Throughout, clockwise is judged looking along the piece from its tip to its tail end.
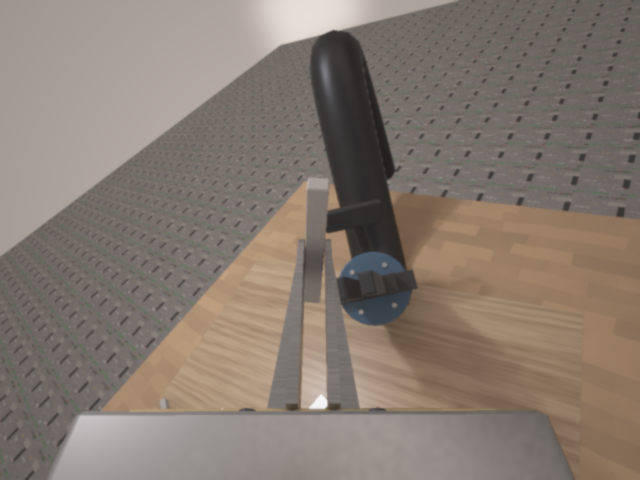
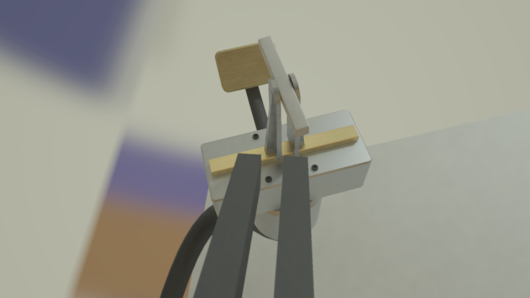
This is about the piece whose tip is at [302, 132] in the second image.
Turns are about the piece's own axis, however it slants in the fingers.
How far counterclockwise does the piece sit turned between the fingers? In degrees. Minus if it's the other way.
+4
